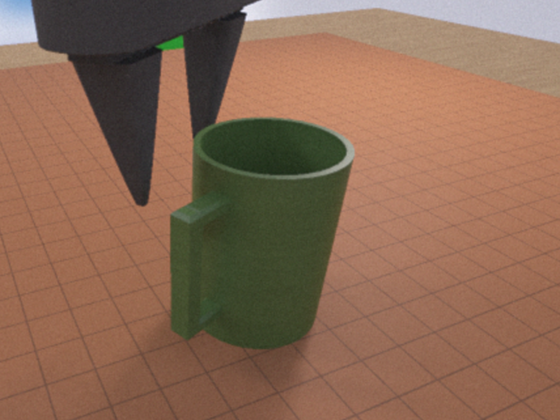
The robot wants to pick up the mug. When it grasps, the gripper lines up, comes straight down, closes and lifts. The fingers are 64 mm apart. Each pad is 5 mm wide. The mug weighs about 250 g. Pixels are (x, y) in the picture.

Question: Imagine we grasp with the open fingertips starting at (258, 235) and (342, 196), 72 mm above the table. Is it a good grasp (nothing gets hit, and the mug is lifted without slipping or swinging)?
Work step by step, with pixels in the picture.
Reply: Way in: a finger hits the mug at (257, 174).
Answer: No.
